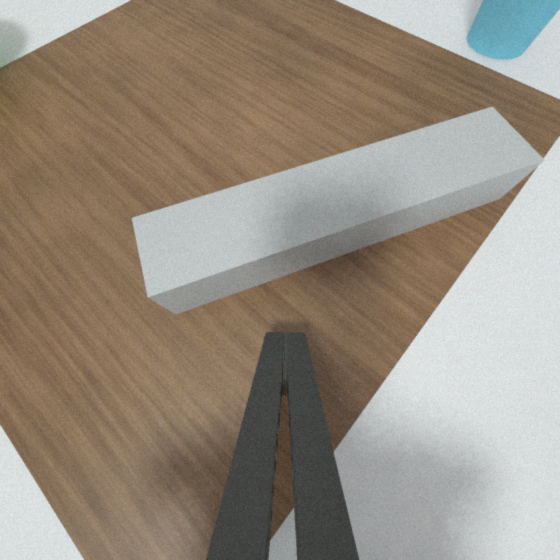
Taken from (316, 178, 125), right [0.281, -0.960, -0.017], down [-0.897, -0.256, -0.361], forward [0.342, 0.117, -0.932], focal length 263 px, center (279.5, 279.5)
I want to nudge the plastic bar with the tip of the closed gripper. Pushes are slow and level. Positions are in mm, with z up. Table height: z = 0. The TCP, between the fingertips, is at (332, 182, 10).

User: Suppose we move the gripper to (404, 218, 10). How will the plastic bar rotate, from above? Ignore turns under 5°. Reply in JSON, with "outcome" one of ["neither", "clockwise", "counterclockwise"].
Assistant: {"outcome": "clockwise"}

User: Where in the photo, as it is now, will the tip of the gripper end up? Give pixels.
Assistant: (257, 190)

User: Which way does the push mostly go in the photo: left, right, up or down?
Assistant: up

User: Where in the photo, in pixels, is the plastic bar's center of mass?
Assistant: (339, 207)
